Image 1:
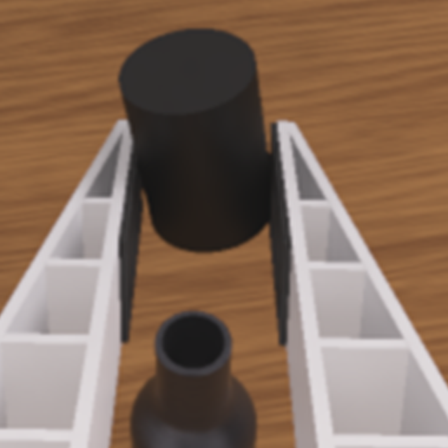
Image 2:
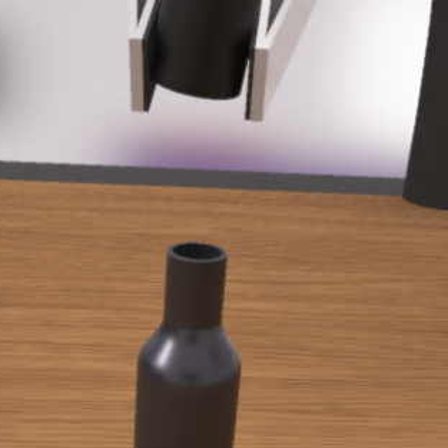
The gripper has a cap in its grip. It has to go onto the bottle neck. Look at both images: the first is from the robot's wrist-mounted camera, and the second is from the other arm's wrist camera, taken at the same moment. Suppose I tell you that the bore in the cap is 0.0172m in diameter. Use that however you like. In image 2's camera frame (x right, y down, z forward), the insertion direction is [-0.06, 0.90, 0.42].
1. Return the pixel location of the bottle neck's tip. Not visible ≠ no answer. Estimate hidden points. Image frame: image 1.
(193,341)

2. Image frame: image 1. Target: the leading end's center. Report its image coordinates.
(212,208)

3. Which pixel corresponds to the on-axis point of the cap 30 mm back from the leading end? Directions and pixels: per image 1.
(187,72)

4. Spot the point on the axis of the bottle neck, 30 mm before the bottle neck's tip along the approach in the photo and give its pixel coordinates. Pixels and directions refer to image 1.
(193,250)

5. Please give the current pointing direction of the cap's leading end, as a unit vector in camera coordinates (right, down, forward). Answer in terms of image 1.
[0.15, 0.73, 0.66]

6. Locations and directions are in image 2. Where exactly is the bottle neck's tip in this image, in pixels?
(197,251)

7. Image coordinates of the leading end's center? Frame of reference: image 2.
(195,84)

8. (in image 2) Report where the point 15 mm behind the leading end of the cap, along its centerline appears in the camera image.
(208,17)

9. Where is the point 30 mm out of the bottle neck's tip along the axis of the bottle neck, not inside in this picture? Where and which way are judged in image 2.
(205,131)

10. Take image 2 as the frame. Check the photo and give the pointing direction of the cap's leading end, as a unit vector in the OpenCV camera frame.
[-0.19, 0.83, 0.52]

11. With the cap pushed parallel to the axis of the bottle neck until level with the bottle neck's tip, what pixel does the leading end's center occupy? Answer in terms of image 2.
(184,251)

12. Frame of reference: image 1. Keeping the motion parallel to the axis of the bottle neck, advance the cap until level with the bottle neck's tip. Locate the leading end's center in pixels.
(209,338)

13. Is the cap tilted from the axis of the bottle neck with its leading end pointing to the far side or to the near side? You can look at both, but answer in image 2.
far side

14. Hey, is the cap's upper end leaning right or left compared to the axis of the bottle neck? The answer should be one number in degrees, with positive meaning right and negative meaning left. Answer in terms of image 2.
7.5

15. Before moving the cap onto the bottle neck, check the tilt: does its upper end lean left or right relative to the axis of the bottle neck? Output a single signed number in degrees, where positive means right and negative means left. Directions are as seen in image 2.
7.5
